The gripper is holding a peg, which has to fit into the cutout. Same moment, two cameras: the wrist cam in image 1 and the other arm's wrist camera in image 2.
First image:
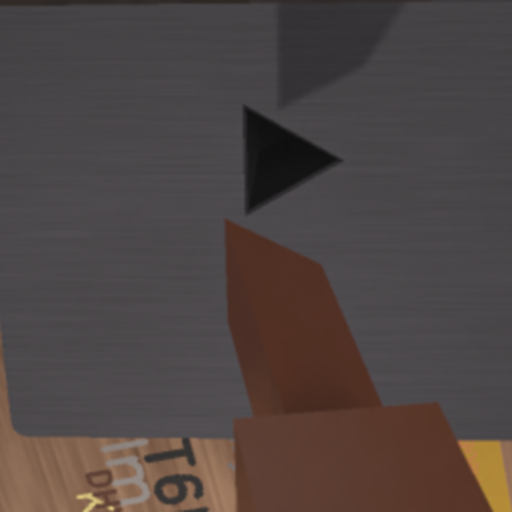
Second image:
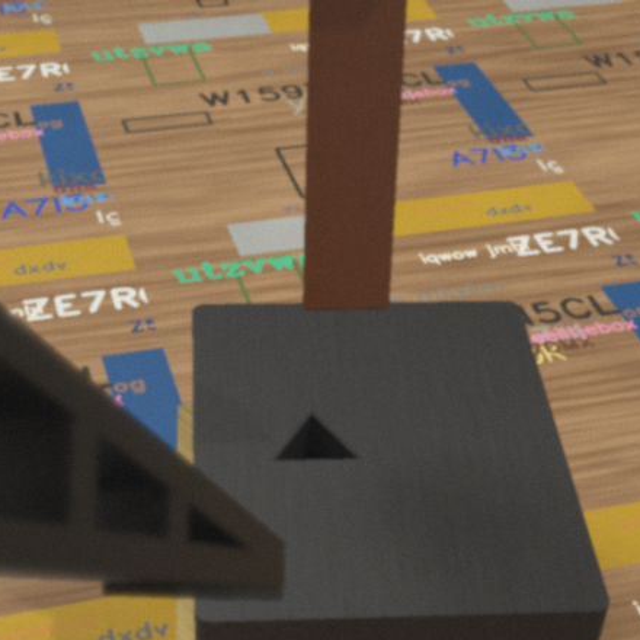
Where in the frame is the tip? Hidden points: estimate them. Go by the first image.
(257, 267)

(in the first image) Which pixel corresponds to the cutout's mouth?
(277, 160)

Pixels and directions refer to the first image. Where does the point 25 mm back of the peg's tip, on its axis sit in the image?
(282, 340)

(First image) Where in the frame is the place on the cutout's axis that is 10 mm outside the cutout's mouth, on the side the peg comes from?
(274, 181)

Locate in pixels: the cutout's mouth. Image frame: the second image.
(314, 442)

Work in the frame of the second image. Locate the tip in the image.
(343, 301)

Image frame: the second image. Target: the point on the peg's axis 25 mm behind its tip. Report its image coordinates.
(348, 167)

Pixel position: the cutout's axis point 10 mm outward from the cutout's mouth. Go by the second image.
(316, 403)

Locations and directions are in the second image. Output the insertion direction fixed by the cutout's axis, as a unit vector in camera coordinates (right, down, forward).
[-0.04, 0.72, 0.69]

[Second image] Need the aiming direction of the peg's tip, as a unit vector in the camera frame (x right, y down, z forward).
[-0.02, 0.83, 0.55]

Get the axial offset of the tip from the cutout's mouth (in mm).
35

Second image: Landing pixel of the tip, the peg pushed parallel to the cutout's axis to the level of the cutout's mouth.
(334, 445)

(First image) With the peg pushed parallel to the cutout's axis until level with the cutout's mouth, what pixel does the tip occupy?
(269, 184)

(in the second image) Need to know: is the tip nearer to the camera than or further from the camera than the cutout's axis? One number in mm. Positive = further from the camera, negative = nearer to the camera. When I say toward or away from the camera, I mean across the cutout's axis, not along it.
-1

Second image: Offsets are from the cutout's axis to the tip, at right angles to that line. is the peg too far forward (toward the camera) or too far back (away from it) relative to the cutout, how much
too far forward, 1 mm

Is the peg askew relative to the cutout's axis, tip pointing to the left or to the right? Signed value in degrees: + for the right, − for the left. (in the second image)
1

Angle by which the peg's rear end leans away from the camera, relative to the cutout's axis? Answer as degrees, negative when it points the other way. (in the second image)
11

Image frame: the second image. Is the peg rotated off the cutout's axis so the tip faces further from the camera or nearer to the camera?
nearer

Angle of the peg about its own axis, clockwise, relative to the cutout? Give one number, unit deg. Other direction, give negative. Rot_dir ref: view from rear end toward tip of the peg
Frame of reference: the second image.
0

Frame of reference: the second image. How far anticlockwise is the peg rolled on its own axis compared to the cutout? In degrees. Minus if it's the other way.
0

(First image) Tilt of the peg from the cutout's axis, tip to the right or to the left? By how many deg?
11° left
